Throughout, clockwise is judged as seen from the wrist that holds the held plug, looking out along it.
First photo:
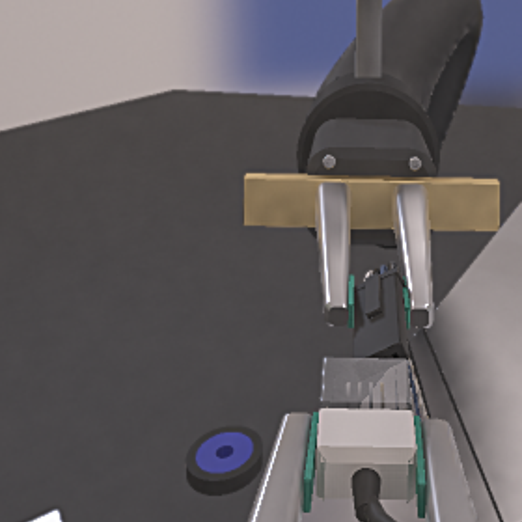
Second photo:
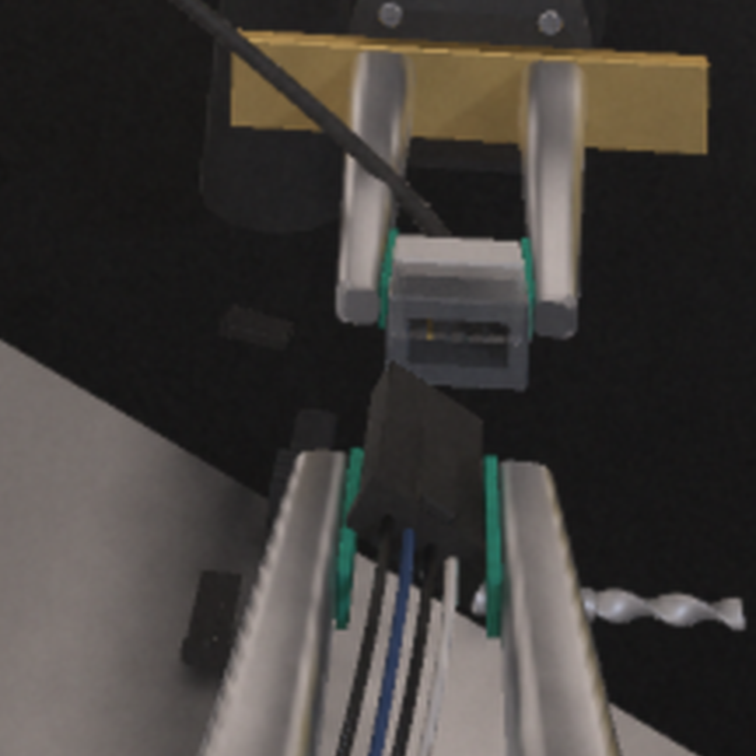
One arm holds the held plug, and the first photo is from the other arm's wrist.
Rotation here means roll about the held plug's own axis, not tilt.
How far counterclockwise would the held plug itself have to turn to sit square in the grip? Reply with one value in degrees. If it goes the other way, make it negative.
29
